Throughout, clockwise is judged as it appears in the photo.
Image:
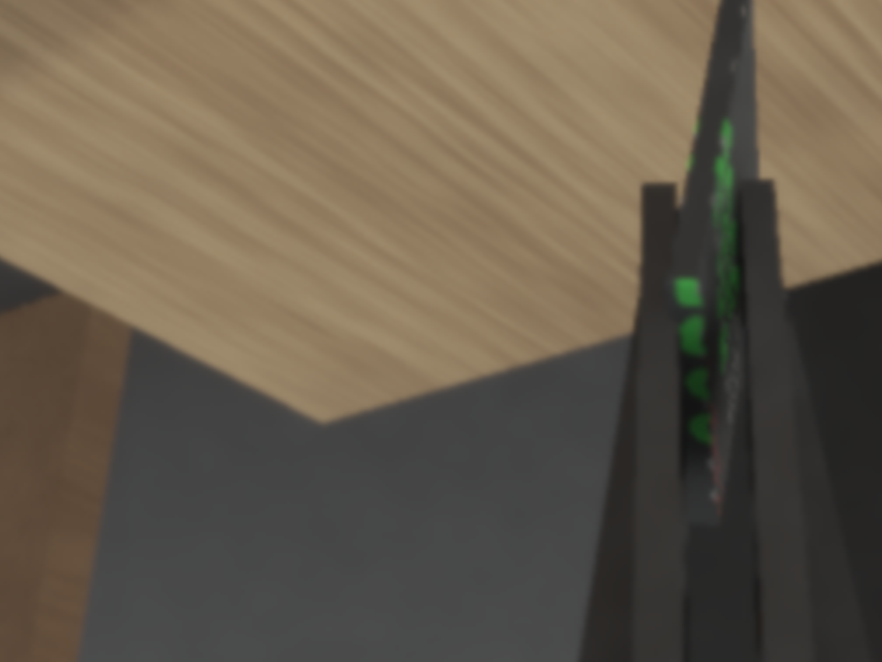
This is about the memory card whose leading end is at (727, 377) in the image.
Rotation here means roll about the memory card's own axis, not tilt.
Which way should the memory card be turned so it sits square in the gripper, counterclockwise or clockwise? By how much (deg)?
10 degrees counterclockwise
